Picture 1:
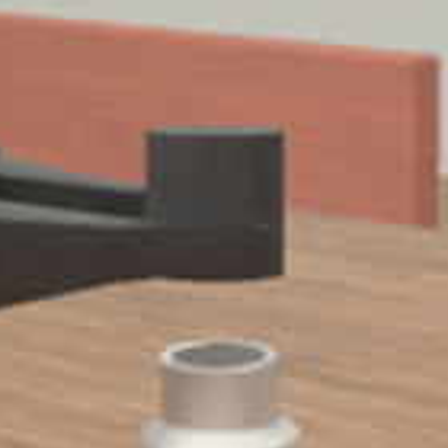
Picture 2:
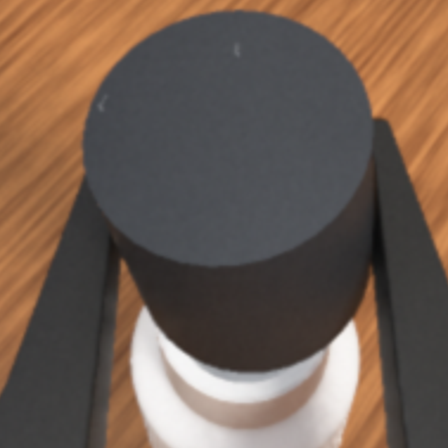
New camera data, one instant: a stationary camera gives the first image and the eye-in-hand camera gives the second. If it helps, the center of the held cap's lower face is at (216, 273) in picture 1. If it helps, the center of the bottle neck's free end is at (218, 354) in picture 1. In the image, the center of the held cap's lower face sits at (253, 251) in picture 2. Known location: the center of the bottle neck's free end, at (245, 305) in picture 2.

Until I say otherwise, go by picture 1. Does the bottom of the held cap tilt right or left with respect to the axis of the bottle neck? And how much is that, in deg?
Left, 1 deg
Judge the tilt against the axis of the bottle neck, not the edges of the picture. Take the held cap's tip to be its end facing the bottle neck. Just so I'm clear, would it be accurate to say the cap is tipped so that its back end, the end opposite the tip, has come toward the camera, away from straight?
No
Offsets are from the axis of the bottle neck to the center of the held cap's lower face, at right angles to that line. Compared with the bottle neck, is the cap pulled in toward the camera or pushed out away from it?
Pulled in
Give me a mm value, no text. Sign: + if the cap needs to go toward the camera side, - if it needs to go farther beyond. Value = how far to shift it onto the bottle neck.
-1.1
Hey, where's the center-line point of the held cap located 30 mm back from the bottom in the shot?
(214, 137)
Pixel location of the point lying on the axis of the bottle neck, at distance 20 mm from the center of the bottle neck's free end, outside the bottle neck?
(216, 267)
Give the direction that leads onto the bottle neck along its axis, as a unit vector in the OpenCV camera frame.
[0.00, 0.94, 0.33]
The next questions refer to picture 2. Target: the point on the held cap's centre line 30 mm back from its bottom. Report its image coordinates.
(227, 132)
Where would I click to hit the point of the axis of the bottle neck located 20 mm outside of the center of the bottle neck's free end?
(244, 247)
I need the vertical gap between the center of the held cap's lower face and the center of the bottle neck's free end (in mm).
18.8 mm
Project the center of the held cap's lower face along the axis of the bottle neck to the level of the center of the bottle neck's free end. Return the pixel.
(252, 305)
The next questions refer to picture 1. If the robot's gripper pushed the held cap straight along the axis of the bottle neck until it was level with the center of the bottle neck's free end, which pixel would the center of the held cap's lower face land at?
(218, 356)
